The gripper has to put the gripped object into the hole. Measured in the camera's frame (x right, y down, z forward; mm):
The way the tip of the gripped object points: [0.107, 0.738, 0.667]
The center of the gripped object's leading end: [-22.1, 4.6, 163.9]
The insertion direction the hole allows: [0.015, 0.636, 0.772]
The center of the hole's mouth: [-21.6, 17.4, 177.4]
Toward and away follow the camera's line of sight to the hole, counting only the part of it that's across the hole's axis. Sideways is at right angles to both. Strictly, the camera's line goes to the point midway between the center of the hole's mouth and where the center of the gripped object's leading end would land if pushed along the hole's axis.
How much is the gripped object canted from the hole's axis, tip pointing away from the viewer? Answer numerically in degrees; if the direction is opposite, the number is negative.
-9
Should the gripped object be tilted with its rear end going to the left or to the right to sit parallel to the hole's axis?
Right
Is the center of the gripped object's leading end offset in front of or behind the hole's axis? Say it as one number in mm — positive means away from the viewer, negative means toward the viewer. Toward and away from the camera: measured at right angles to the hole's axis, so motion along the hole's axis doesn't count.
1.3
